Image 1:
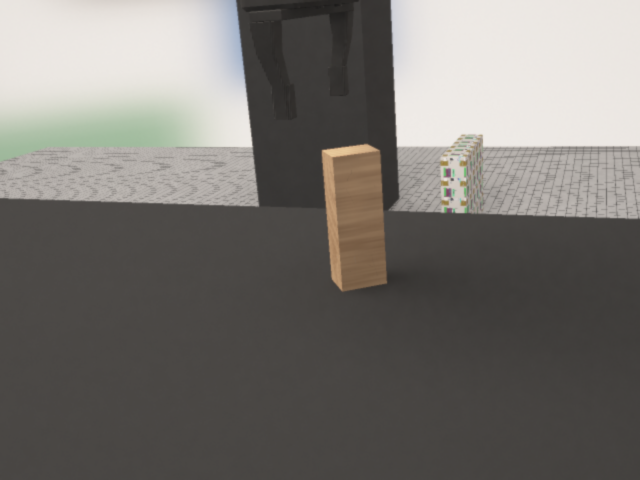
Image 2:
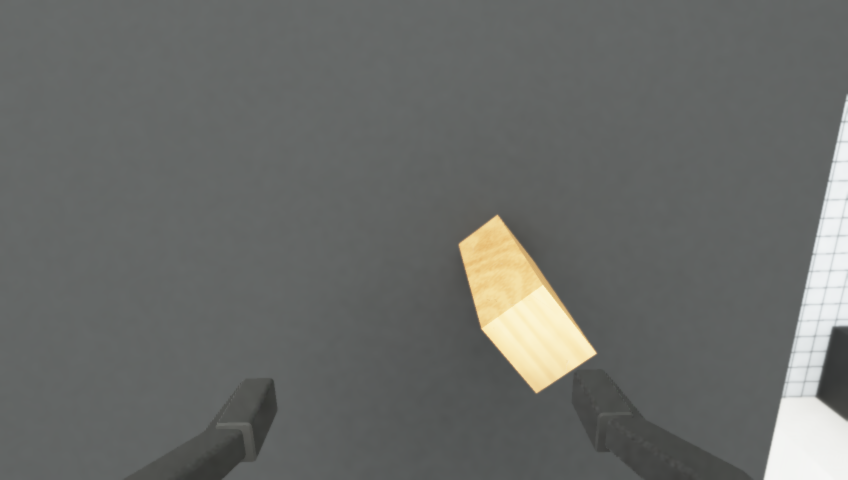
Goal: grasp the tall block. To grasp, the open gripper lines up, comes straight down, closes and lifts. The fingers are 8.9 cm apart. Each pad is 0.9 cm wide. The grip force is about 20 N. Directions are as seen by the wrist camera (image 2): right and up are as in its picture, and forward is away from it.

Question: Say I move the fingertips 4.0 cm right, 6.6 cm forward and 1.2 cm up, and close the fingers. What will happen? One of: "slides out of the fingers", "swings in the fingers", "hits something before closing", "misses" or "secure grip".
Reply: secure grip
